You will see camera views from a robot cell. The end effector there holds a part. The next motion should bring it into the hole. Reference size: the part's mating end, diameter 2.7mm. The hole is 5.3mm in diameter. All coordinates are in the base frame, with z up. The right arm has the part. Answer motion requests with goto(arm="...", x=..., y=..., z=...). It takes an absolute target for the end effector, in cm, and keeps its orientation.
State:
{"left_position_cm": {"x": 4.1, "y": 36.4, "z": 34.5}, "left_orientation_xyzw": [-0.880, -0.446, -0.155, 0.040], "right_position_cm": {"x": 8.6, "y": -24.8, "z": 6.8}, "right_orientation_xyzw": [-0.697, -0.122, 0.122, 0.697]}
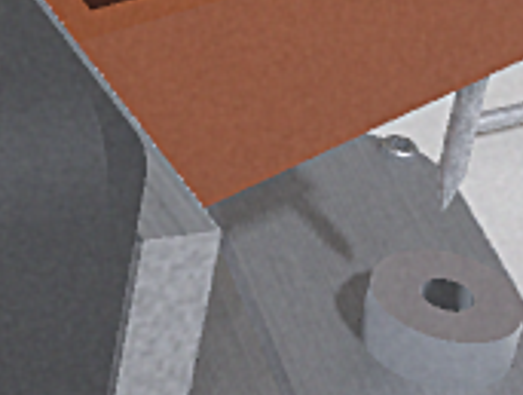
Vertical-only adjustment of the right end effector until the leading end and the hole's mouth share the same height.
goto(arm="right", x=8.6, y=-24.8, z=6.0)
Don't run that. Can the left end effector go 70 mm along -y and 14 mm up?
goto(arm="left", x=4.1, y=29.4, z=35.9)
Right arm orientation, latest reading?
[-0.697, -0.122, 0.122, 0.697]
